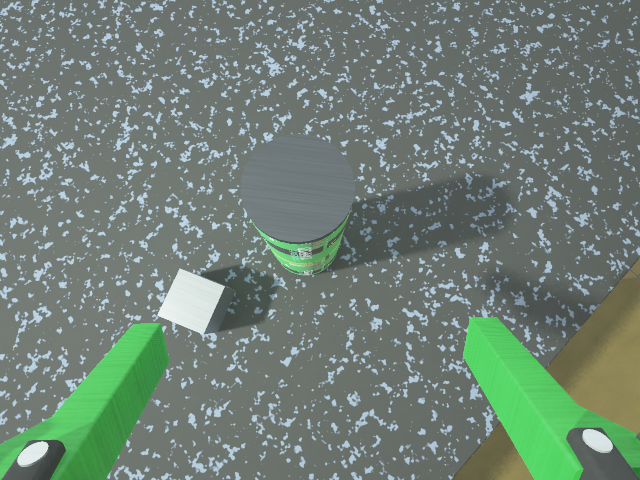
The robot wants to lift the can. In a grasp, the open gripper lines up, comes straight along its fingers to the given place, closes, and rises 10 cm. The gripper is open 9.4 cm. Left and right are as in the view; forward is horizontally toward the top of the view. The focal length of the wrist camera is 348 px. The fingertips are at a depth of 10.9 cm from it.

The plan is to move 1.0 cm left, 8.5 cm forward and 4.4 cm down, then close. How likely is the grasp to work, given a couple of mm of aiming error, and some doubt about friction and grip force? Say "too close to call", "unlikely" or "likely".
too close to call
